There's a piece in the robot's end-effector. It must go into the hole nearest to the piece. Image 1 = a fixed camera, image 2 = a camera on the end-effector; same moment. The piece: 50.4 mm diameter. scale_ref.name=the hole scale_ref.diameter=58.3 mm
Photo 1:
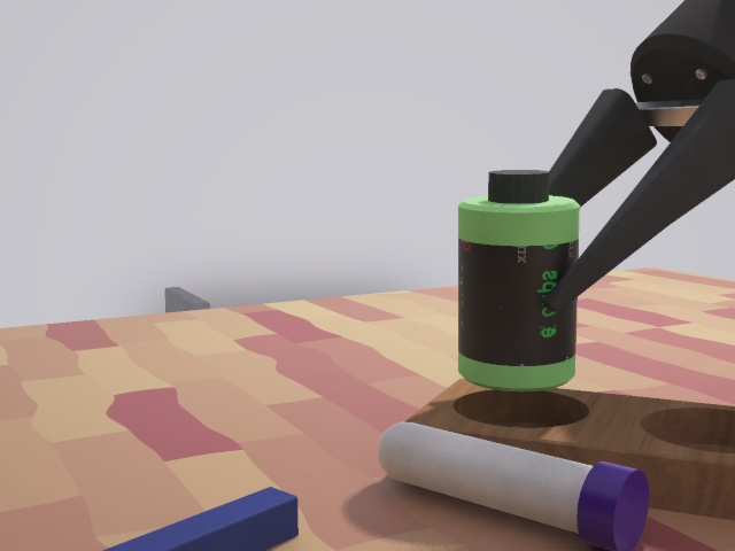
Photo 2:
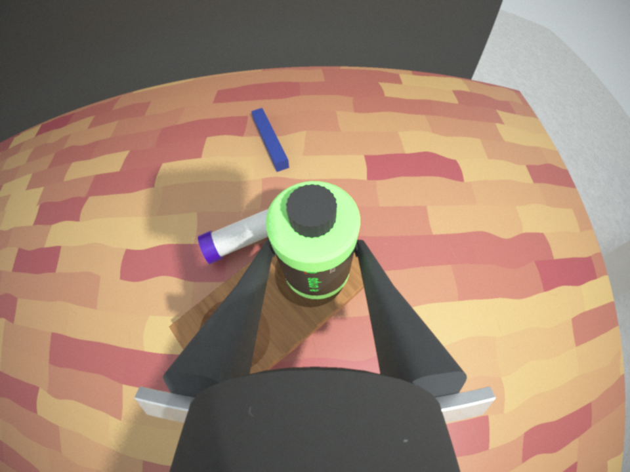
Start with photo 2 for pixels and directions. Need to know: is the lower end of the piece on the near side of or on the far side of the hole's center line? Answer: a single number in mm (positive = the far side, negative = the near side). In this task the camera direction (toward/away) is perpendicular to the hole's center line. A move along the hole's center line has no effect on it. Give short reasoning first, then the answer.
Photo 2: bottom at [316, 267], hole at [310, 271]
Photo 1: bottom at [515, 374], hole at [520, 407]
Let g be the gap along the axis, d the offset away from photo 2's camera, and s the offset to the right in photo 2
s ≈ 5.1 mm
In photo 2 it looks 3.0 mm out along the axis: 0.31 g + 0.95 d - 0.03 s = 3.0
In photo 1 it looks 13.8 mm out along the axis: 0.96 g - 0.17 d + 0.23 s = 13.8
Solving: g = 13.0 mm, d = -0.9 mm
Answer: -0.9
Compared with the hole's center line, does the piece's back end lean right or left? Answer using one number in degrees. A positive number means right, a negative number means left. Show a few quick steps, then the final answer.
Bottom at [316, 267]
50 mm back along its center line: [314, 238]
If it were straight, that would be at [317, 241]
The difference has a component of 2.8 px left
At about 1.65 px/mm, that's 2.8 / 1.65 = 1.7 mm
Its back end leans asin(1.7 / 50) = 2° that way, so its bottom points right
Answer: -2
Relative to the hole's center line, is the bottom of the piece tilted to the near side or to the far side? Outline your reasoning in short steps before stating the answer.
Bottom at [316, 267]
50 mm back along its center line: [314, 238]
If it were straight, that would be at [317, 241]
The difference has a component of 2.1 px to the far side
At about 1.51 px/mm, that's 2.1 / 1.51 = 1.4 mm
Its back end leans asin(1.4 / 50) = 2° that way, so its bottom points to the near side
Answer: near side
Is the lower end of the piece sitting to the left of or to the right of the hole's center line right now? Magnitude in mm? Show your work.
Bottom at [316, 267], hole at [310, 271]
Gap along the axis ≈ 13.0 mm
Pushed straight in, it lands at [316, 272]
Its miss has a component of 6.3 px right
Scale that way ≈ 1.24 px/mm
Offset = 6.3 / 1.24 = 5.1 mm
Answer: right, 5.1 mm
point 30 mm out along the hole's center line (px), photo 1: [521, 339]
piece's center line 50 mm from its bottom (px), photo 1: [517, 262]
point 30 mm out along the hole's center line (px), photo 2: [309, 258]
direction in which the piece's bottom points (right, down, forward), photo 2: [0.03, 0.45, 0.89]
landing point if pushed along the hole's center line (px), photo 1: [515, 403]
